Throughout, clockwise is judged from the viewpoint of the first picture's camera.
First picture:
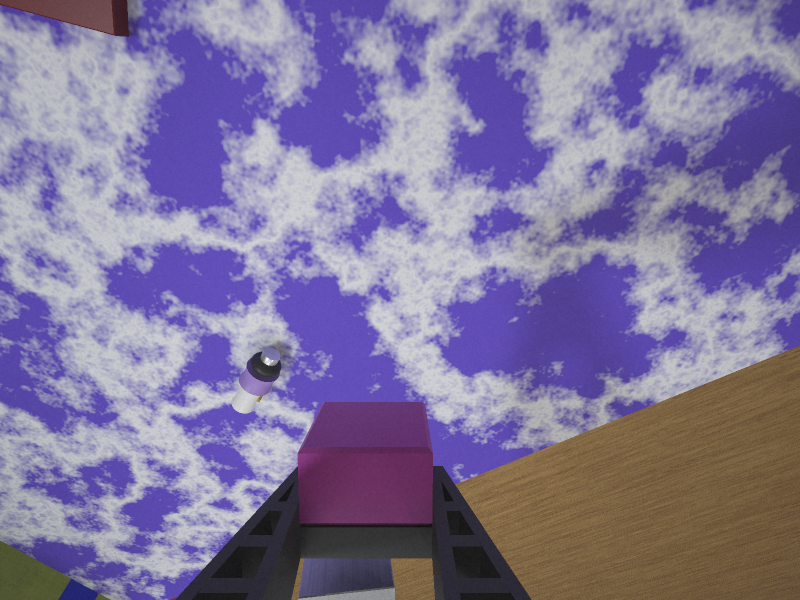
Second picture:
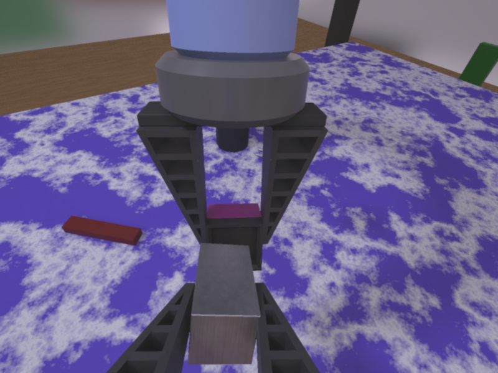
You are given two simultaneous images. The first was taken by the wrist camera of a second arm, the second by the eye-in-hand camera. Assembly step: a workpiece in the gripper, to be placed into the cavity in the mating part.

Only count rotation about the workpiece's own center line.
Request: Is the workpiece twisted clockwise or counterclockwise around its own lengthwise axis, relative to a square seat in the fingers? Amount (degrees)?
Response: counterclockwise, 7°
